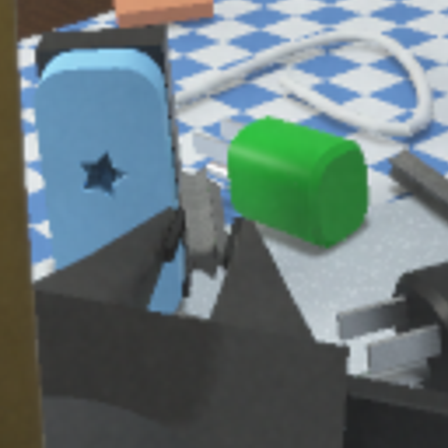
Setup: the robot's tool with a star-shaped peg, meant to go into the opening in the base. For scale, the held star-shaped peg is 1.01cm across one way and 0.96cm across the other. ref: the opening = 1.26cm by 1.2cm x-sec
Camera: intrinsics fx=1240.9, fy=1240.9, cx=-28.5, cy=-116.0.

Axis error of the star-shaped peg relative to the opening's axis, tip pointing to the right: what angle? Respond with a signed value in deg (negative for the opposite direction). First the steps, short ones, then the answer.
Tip at (197, 181)
30 mm back along its center line: (206, 253)
If it were straight, that would be at (191, 244)
The difference has a component of 16.2 px to the right
At about 4.56 px/mm, that's 16.2 / 4.56 = 3.6 mm
Its back end leans asin(3.6 / 30) = 7° that way, so its tip points to the left
So: -7
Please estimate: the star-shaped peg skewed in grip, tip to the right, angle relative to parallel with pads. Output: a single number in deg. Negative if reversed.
-13
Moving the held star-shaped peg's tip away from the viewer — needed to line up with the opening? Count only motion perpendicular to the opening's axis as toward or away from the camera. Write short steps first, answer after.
Tip at (197, 181), opening at (101, 175)
Gap along the axis ≈ 3.7 mm
Pushed straight in, it lands at (198, 175)
Its miss has a component of 20.7 px toward the viewer
Scale that way ≈ 3.59 px/mm
Offset = 20.7 / 3.59 = 5.8 mm
So: Yes
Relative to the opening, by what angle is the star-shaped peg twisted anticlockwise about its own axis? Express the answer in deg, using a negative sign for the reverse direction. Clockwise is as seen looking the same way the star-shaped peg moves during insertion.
-8
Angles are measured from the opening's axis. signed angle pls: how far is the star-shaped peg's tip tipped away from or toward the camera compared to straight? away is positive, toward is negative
-3°
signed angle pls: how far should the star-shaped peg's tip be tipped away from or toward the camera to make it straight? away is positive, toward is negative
+3°
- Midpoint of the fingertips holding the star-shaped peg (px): (210, 219)
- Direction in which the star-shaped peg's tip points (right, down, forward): [0.11, -0.31, 0.95]
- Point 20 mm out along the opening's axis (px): (92, 214)
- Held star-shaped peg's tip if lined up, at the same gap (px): (100, 182)
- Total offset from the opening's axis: 24.3 mm
